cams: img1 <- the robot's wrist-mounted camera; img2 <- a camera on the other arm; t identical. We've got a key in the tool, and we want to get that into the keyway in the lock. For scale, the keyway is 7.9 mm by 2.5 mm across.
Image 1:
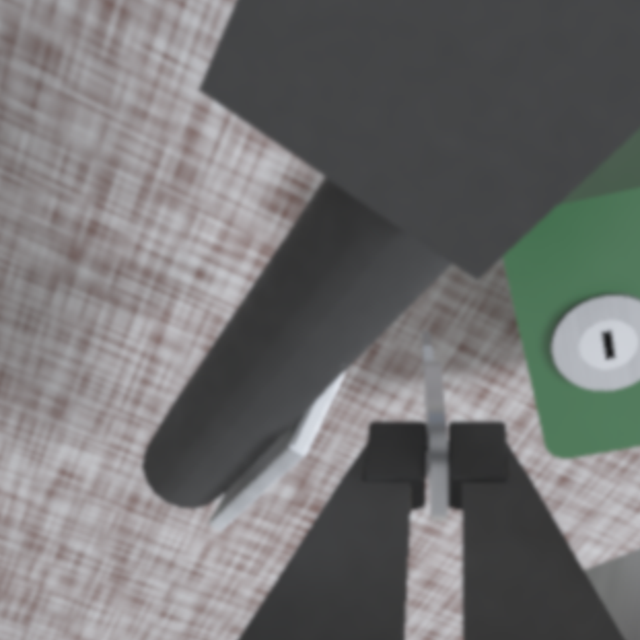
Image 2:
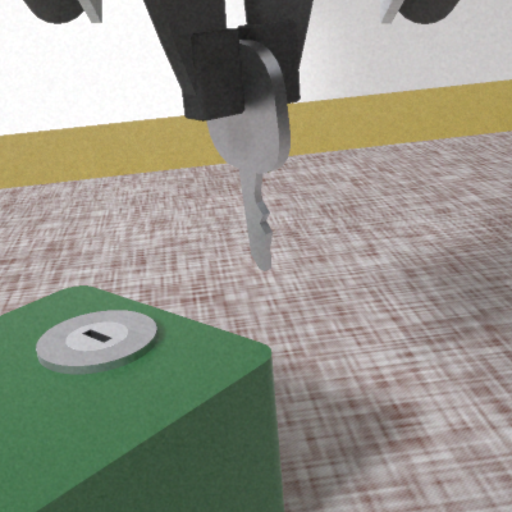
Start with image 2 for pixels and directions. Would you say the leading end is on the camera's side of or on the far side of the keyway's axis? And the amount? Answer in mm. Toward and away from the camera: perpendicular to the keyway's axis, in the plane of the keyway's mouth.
14.8 mm to the far side
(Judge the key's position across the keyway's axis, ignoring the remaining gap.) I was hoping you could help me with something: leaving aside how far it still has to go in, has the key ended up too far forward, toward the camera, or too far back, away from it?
back
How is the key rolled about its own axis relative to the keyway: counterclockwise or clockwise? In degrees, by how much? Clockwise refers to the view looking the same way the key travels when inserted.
13° clockwise
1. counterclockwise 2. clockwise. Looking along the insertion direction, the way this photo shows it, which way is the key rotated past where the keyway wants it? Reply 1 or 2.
2
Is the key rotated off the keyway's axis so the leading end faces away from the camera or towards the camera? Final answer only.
away
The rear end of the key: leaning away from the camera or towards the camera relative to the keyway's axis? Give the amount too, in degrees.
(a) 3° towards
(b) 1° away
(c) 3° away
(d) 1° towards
a
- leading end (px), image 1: (425, 335)
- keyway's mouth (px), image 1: (608, 345)
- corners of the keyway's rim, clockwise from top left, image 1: (600, 331), (611, 329), (616, 358), (605, 360)
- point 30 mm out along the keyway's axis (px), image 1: (628, 425)
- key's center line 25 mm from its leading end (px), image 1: (431, 400)
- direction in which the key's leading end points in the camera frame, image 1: [-0.07, -0.59, 0.80]
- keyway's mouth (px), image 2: (97, 336)
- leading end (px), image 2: (265, 268)
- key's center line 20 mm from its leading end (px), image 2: (254, 188)
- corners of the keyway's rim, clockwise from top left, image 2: (81, 333), (90, 329), (113, 338), (103, 343)
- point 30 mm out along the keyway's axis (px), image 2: (71, 201)
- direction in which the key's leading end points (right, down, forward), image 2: [0.14, 0.88, 0.45]
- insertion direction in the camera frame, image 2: [0.09, 0.91, 0.40]
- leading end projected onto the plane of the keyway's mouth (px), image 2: (266, 286)
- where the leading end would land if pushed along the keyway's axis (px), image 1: (426, 324)
